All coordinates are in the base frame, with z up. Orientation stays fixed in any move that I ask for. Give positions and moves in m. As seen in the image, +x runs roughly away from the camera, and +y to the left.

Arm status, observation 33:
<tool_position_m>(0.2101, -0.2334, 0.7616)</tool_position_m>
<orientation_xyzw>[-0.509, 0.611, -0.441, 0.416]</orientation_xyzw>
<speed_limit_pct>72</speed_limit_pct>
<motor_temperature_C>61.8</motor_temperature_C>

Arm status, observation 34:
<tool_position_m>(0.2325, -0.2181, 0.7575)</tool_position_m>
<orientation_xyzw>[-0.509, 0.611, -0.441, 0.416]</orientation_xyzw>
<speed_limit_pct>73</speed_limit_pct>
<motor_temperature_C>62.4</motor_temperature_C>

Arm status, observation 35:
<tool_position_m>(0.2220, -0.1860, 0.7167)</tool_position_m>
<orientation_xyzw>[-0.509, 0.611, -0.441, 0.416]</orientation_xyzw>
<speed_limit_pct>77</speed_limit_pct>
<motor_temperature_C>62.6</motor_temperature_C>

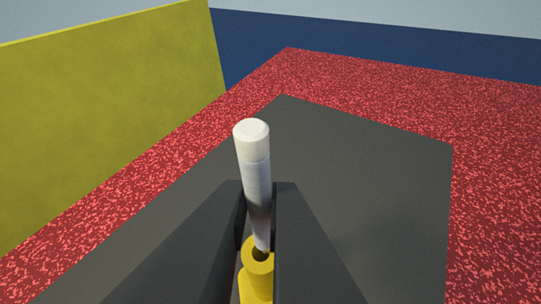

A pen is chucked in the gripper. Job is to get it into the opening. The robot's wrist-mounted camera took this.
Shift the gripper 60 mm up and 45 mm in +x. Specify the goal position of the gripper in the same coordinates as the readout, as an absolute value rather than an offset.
(0.2670, -0.1860, 0.7767)

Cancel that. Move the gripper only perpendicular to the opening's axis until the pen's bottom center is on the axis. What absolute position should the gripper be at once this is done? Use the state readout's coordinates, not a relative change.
(0.2236, -0.1837, 0.7167)

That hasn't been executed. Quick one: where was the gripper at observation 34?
(0.2325, -0.2181, 0.7575)
